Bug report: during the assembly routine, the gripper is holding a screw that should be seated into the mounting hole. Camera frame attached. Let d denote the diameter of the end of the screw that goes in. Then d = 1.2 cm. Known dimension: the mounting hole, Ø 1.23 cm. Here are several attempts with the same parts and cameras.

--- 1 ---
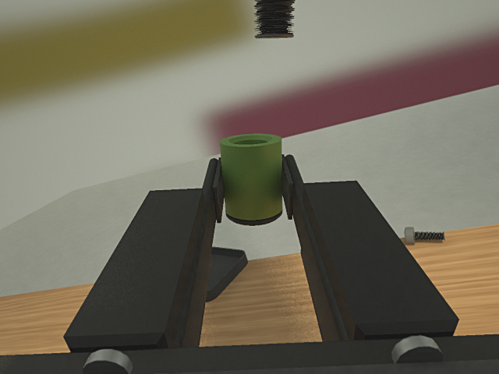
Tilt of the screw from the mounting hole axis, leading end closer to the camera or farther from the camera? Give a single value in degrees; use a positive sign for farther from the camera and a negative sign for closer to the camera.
4
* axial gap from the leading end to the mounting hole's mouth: 30 mm

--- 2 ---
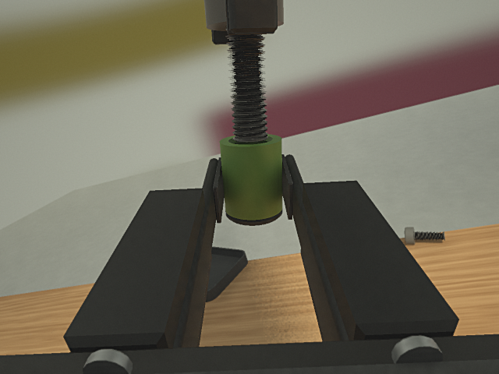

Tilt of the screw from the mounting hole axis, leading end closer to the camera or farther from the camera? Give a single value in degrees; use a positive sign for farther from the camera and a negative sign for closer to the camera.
0
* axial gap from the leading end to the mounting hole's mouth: 0 mm

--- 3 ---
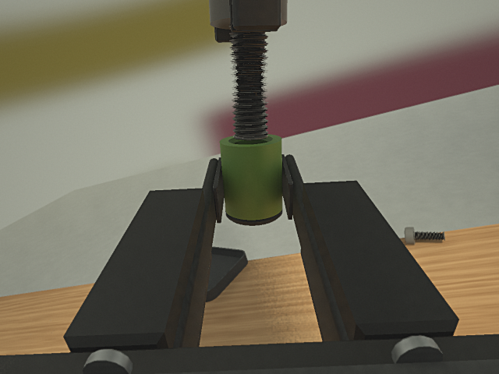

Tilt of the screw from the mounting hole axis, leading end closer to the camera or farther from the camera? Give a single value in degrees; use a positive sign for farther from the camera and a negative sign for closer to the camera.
-1
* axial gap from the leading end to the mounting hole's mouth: 1 mm

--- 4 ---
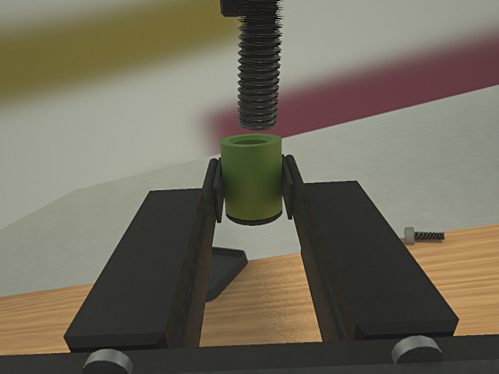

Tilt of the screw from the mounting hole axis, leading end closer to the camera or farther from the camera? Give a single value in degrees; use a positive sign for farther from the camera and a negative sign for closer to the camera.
11
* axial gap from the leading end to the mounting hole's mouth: 6 mm
